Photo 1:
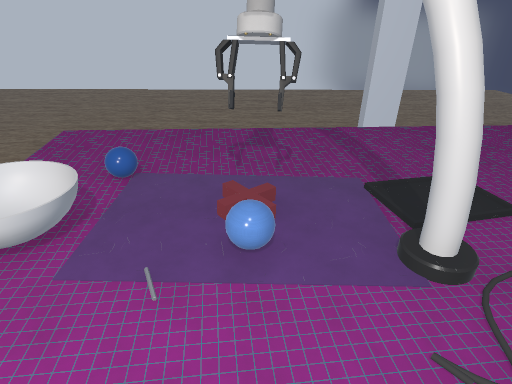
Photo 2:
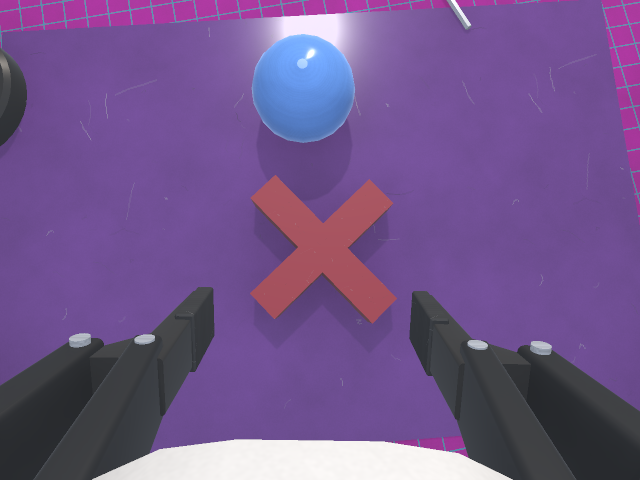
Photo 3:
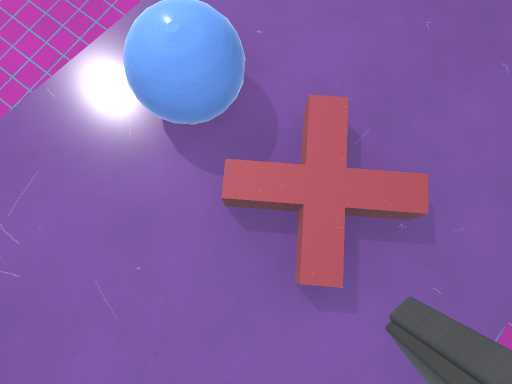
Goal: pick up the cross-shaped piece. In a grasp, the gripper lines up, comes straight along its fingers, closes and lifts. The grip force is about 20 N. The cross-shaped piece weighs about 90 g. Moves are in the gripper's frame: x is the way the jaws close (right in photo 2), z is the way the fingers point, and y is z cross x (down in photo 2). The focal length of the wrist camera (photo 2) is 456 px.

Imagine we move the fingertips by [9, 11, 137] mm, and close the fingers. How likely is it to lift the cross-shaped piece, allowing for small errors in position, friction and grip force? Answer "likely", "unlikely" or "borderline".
likely

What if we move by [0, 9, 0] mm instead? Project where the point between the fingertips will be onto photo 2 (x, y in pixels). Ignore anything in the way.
[312, 337]

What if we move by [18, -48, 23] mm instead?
[364, 166]

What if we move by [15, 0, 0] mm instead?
[355, 314]

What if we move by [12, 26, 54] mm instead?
[338, 325]

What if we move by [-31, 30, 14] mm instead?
[230, 374]

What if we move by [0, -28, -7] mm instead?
[314, 235]

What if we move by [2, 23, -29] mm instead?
[317, 427]

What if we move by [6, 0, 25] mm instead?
[327, 290]
